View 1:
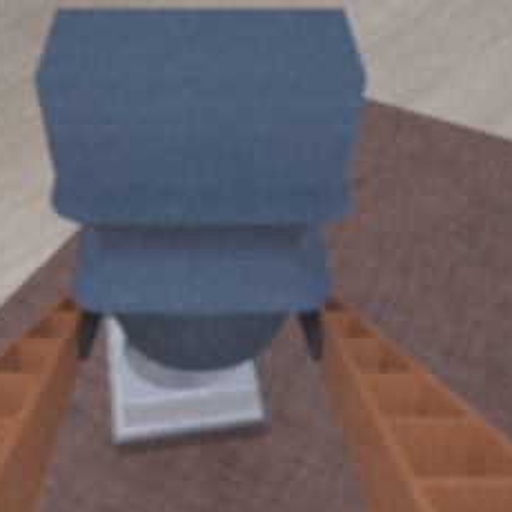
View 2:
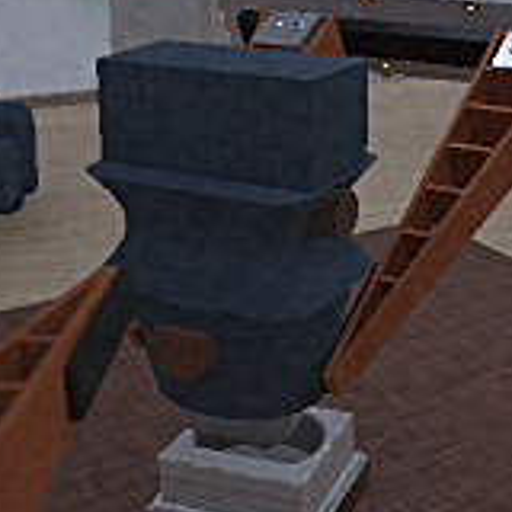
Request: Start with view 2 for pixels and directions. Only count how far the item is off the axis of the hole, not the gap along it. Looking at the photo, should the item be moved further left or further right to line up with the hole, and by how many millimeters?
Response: Further right, 4 mm

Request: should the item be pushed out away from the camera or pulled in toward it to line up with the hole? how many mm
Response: pulled in toward the camera, 4 mm

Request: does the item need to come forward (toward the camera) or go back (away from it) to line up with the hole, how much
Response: forward, 4 mm

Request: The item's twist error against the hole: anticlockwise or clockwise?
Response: The twist error is clockwise.

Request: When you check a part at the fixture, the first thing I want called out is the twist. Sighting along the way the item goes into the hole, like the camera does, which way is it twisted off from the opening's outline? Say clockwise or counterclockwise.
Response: clockwise
